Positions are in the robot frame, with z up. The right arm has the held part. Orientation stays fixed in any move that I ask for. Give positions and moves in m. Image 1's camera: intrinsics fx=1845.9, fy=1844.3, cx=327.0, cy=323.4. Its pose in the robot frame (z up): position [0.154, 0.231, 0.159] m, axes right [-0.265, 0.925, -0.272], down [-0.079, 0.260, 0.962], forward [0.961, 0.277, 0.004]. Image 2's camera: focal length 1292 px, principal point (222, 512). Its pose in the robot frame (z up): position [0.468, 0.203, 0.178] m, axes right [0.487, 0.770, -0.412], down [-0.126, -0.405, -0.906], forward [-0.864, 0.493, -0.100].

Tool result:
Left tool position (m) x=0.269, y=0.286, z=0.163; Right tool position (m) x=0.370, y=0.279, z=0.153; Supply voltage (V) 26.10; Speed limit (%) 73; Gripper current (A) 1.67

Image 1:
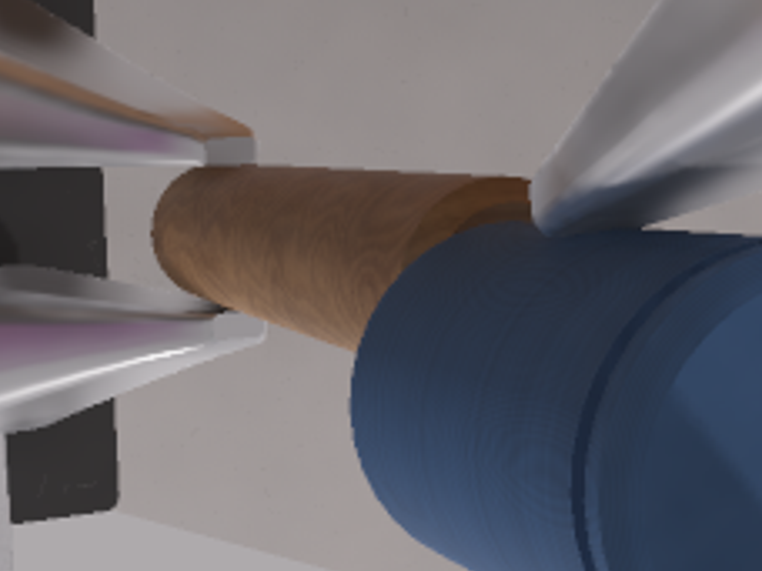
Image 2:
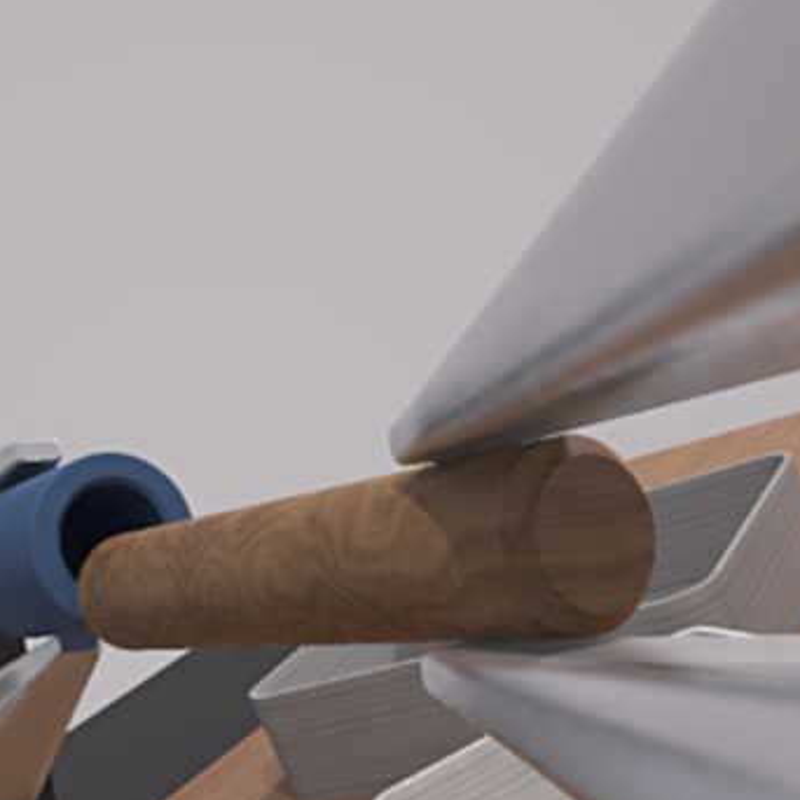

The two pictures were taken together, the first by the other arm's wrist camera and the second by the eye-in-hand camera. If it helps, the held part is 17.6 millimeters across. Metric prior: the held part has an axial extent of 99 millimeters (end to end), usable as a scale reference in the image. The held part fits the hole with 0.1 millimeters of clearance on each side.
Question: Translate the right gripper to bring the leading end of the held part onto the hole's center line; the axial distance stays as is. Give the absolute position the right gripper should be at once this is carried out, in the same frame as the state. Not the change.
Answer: x=0.370, y=0.281, z=0.161
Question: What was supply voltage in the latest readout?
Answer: 26.10 V
